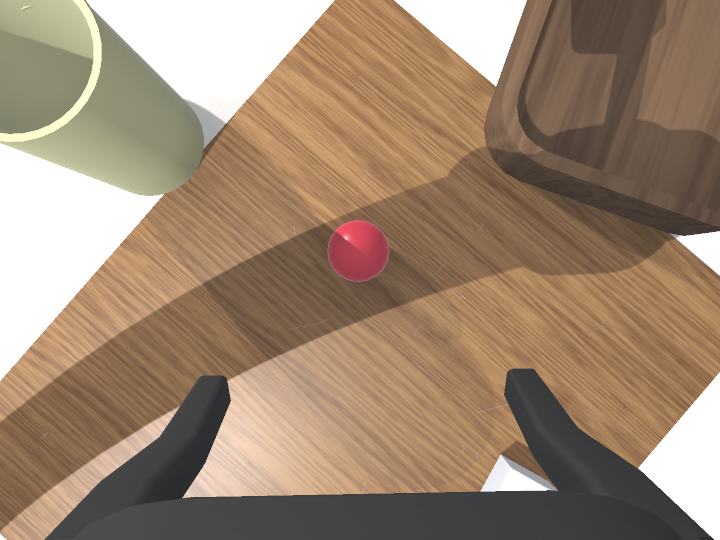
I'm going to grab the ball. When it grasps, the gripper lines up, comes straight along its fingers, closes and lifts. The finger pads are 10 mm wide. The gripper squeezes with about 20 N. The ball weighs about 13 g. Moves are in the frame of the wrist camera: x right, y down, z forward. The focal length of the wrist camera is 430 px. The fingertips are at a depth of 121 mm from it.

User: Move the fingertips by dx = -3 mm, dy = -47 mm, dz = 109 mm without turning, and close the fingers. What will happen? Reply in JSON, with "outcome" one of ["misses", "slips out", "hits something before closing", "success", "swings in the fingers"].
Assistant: {"outcome": "slips out"}

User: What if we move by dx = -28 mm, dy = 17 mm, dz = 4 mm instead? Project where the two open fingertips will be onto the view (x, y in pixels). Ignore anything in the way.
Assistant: [136, 445] and [402, 439]

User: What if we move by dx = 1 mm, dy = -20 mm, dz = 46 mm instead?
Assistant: [267, 305] and [467, 300]

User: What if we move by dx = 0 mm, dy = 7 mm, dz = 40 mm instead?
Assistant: [261, 378] and [469, 374]

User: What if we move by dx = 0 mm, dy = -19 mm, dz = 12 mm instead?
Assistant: [241, 317] and [491, 311]
